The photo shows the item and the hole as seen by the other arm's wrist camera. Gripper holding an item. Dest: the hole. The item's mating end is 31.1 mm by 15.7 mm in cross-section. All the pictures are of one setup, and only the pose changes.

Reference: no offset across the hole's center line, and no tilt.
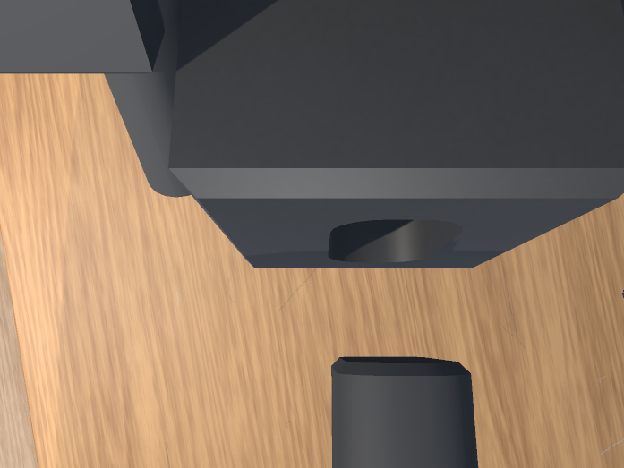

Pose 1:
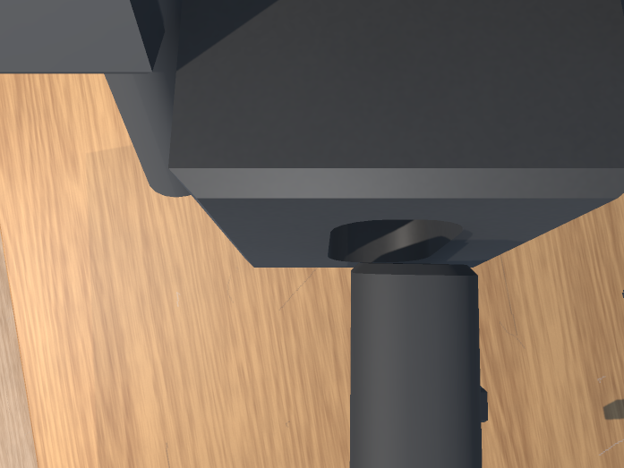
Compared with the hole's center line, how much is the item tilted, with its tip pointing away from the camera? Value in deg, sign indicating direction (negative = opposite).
-9
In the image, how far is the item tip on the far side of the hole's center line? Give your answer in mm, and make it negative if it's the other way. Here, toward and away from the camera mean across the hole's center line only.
2.0
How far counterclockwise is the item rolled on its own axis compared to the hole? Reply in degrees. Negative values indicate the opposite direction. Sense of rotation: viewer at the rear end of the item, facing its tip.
3
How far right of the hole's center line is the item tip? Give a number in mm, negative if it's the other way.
2.6

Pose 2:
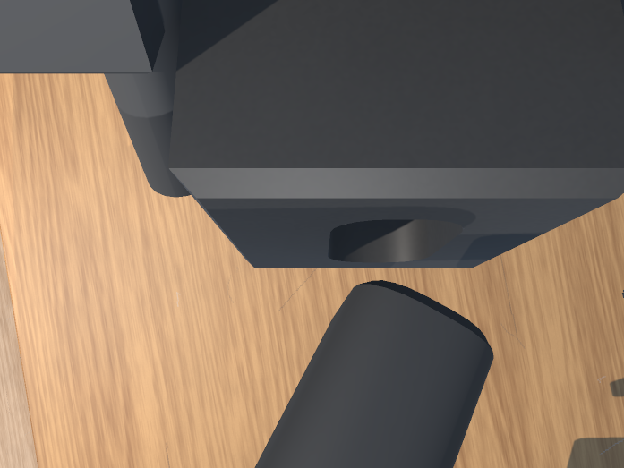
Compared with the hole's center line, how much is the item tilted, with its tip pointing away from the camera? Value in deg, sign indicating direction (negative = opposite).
15
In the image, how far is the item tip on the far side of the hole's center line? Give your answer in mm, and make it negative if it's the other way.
-8.4
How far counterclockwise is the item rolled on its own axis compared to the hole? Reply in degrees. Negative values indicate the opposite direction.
-3
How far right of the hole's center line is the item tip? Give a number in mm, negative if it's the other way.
1.7

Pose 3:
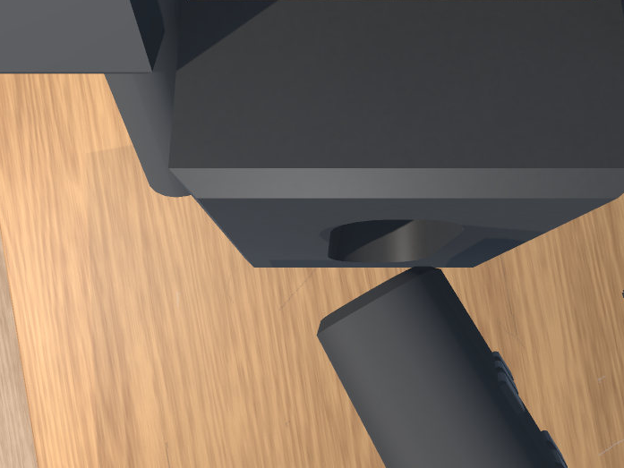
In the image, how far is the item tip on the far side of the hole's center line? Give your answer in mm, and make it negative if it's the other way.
-2.3
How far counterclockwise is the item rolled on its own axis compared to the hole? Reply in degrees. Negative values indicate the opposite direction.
19
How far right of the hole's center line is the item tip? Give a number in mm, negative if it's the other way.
-0.9

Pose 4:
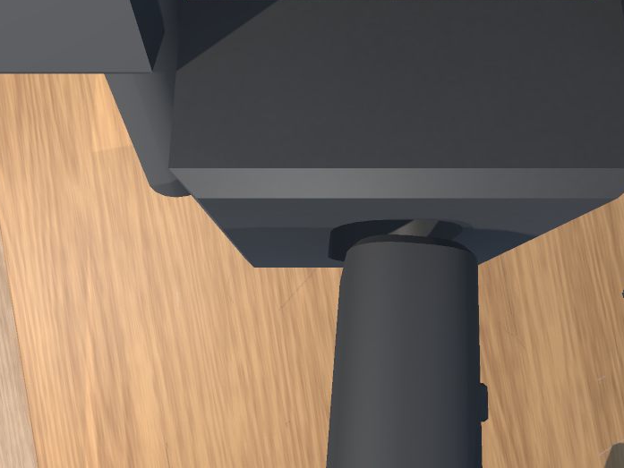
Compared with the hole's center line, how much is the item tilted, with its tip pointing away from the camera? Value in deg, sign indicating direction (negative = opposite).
6
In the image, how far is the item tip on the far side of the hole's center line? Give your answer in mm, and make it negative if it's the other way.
-1.2
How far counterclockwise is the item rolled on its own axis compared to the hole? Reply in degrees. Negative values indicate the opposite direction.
0
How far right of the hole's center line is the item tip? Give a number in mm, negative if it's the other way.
1.7

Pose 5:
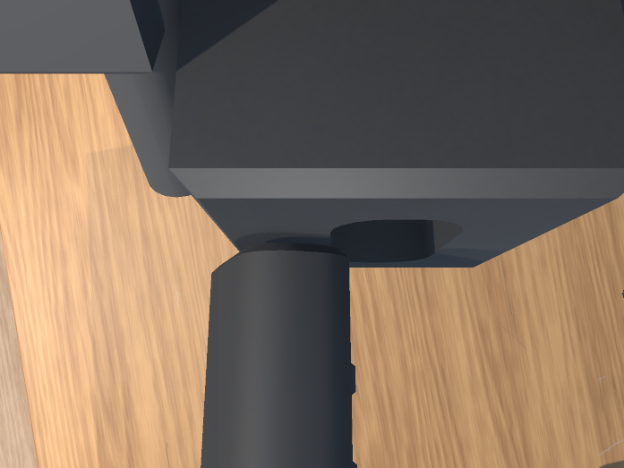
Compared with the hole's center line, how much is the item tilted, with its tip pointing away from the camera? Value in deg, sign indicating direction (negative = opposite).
0
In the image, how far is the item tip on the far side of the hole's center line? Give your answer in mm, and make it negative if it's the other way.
5.2
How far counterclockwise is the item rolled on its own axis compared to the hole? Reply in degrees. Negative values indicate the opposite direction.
-22
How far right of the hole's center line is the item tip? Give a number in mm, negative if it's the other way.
-16.8
